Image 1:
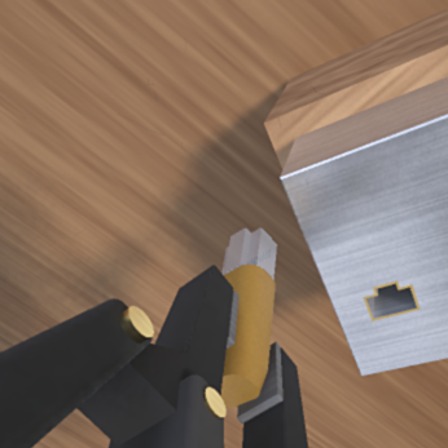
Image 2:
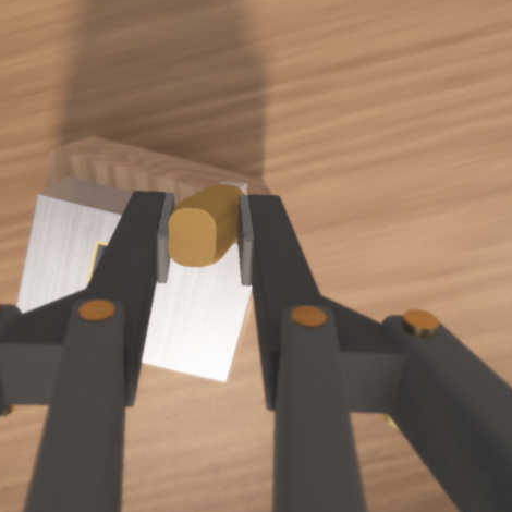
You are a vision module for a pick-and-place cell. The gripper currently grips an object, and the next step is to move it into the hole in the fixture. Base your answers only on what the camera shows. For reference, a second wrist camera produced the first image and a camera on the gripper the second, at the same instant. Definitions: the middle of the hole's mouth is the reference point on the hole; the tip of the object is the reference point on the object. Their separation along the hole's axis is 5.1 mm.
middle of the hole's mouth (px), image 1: (391, 303)
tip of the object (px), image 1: (251, 245)
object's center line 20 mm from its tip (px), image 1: (244, 298)
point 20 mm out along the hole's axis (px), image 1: (393, 346)
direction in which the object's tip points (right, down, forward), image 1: [0.10, -0.75, 0.66]
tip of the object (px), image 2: (234, 203)
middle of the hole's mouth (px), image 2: (105, 265)
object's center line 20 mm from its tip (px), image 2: (219, 214)
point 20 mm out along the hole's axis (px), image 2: (91, 290)
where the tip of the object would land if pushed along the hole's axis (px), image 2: (233, 199)
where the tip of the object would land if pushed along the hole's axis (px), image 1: (255, 237)
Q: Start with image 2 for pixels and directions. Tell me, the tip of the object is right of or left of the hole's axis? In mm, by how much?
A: 29.7 mm right
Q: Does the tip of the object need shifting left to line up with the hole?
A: yes
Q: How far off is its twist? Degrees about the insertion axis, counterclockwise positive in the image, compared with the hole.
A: +12.5
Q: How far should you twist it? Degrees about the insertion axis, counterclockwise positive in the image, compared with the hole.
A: -12.5
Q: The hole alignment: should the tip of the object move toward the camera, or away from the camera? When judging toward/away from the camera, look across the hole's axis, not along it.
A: away
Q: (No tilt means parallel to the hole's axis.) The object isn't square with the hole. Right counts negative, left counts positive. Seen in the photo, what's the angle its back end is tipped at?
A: 12.7°
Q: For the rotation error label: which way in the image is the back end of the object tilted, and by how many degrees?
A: Left, 12.7°
